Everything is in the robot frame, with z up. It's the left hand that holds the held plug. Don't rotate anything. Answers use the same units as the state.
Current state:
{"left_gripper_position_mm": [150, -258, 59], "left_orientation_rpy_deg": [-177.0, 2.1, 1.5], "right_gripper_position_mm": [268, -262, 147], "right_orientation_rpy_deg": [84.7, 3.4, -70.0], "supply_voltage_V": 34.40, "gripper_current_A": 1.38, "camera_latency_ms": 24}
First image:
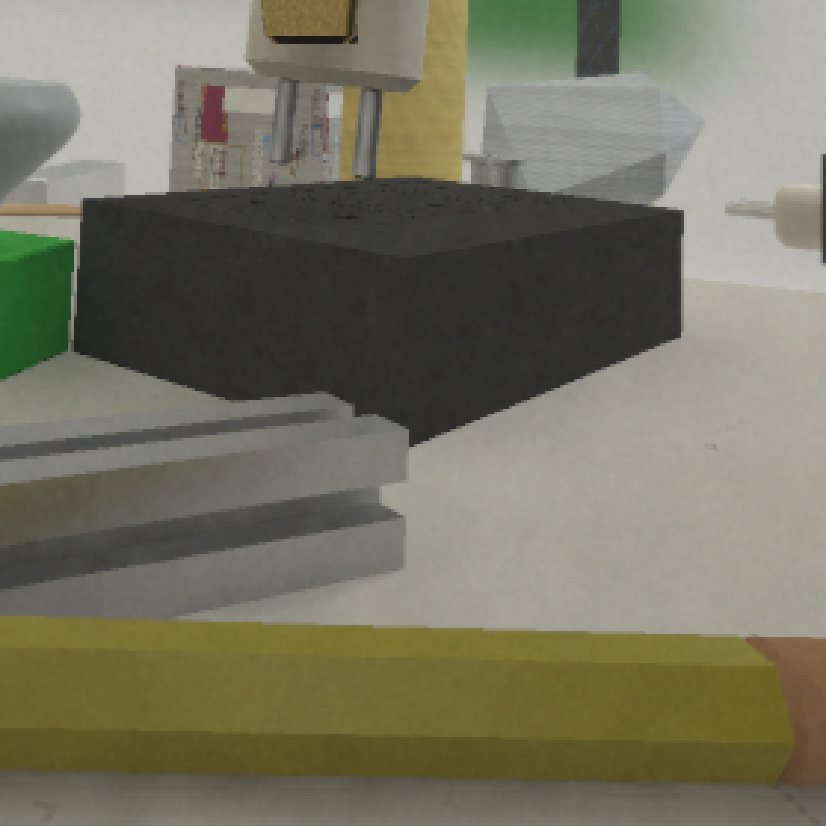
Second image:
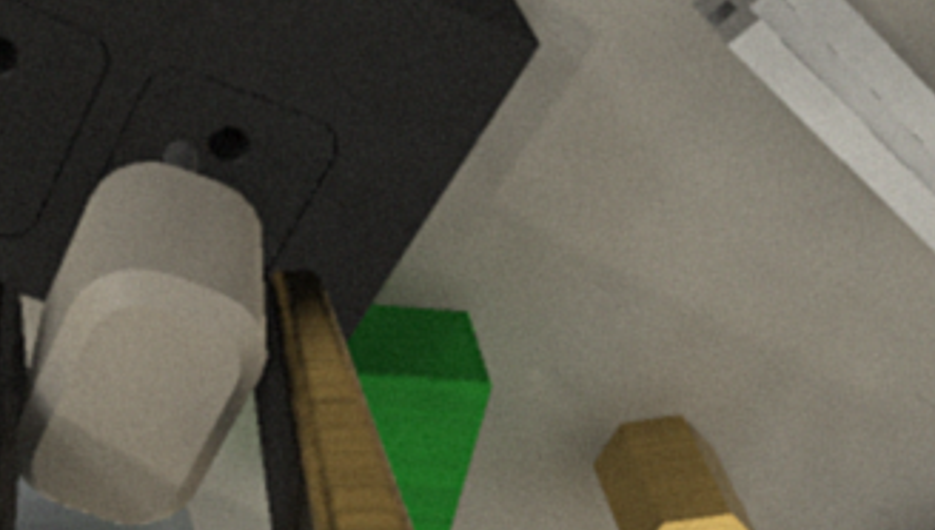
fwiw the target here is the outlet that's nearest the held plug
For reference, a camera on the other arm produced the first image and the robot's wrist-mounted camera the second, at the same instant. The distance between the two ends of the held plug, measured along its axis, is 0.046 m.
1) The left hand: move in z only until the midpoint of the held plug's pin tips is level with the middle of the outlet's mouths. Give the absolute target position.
[150, -258, 52]

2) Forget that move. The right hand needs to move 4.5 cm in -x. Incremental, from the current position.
[-45, 0, 0]
